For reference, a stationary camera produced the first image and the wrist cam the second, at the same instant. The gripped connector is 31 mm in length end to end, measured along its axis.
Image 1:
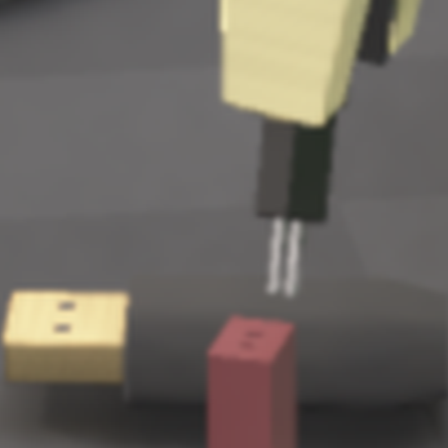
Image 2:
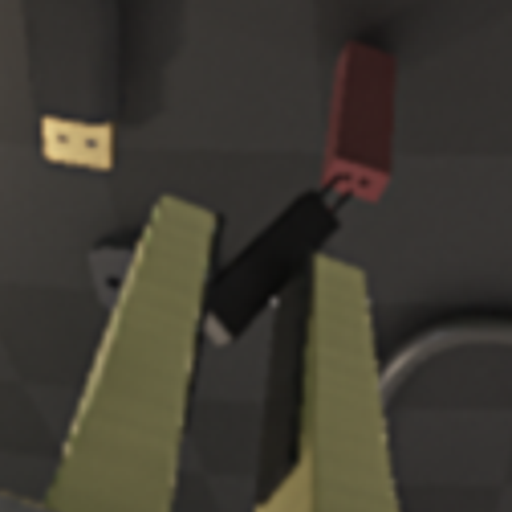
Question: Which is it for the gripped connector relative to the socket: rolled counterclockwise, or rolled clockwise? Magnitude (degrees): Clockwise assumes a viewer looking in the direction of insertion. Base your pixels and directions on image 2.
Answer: Unclear from this view: probably between 35° clockwise and 5° counterclockwise. I'd look again from closer, or from another side.
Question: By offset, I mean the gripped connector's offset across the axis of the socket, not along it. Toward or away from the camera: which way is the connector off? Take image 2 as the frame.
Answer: Toward the camera
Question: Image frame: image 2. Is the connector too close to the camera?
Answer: Yes.
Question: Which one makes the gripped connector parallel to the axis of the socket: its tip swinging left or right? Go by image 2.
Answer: Left
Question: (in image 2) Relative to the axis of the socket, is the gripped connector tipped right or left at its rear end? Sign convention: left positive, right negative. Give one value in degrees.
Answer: 26
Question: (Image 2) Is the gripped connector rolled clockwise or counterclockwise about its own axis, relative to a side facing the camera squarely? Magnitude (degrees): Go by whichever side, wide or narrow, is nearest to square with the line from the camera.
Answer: Can't tell exactly from this view: probably between 57° clockwise and 1° clockwise. A closer look or another angle would help.
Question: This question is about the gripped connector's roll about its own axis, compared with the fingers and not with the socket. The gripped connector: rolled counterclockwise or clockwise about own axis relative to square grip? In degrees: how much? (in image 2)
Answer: Can't tell exactly from this view: probably between 26° clockwise and 15° counterclockwise. A closer look or another angle would help.
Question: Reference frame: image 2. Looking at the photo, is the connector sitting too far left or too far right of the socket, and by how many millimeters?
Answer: Too far left, 1.4 mm
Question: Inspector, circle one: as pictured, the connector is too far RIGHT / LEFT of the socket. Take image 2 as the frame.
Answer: Left
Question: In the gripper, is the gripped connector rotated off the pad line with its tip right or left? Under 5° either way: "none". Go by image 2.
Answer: Right
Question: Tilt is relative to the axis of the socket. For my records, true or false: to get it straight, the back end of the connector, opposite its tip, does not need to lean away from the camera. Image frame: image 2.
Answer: False
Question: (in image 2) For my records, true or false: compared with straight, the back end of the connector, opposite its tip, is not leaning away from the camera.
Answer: True
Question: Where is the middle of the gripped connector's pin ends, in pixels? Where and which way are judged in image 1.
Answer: (283, 294)
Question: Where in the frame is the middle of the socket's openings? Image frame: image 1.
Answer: (251, 339)
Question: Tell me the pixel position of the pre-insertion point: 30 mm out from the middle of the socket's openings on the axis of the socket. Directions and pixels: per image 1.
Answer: (248, 22)
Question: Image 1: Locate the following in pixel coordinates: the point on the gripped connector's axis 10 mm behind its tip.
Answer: (293, 182)
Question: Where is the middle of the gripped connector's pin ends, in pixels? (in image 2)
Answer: (345, 183)
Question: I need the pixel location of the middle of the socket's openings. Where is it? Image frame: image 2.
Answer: (355, 180)
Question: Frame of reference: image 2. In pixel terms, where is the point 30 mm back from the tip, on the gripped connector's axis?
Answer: (214, 319)
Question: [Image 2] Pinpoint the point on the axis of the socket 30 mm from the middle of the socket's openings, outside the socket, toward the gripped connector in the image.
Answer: (340, 361)
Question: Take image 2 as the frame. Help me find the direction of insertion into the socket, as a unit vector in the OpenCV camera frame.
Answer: [0.04, -0.65, 0.76]
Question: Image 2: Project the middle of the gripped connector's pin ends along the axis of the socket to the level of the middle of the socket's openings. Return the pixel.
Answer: (347, 164)
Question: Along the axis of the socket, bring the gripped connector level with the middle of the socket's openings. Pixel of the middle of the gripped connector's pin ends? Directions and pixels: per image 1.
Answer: (283, 332)
